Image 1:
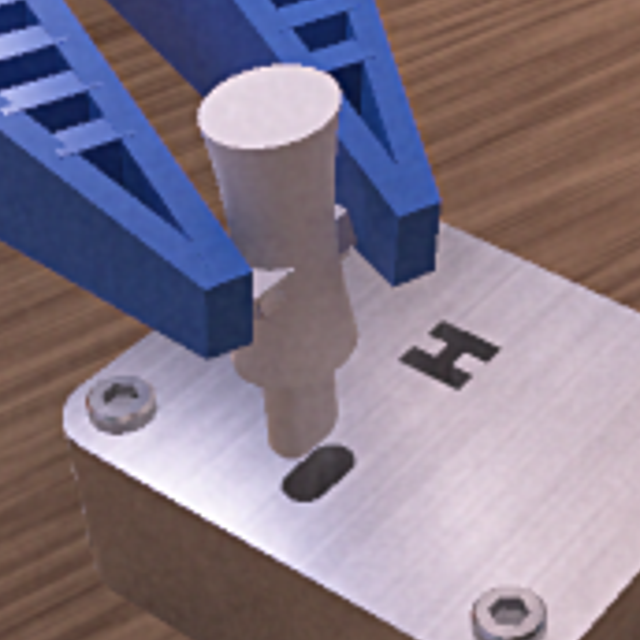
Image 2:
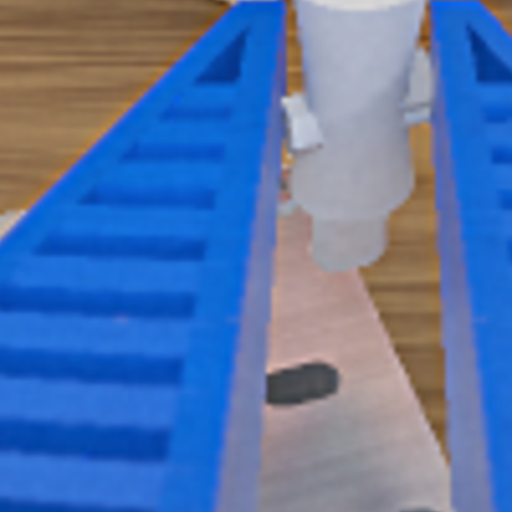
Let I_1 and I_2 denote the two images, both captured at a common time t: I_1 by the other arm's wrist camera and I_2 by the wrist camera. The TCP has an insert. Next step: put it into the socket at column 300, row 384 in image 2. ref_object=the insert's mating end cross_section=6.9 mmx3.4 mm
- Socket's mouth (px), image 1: [318, 472]
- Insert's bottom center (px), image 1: [305, 437]
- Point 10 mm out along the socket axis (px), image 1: [310, 391]
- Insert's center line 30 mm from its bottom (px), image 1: [273, 135]
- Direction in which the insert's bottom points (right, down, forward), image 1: [-0.03, 0.73, 0.68]
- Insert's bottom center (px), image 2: [348, 257]
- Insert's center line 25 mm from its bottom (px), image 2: [358, 49]
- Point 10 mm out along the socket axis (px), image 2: [300, 322]
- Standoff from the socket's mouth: 11.9 mm
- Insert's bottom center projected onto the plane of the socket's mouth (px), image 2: [344, 333]
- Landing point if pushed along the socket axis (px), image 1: [314, 534]
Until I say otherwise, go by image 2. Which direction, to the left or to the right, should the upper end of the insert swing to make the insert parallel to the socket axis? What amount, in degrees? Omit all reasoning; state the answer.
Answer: 0°
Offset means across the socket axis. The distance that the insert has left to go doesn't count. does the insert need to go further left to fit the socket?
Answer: yes
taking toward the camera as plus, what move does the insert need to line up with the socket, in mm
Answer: +6.2 mm
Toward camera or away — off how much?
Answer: 6.2 mm away from the camera.
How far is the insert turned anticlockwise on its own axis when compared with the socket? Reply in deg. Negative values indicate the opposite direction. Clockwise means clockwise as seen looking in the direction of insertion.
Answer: 0
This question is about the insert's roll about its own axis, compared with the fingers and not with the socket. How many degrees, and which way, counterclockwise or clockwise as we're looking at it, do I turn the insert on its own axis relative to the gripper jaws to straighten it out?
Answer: 19 degrees clockwise
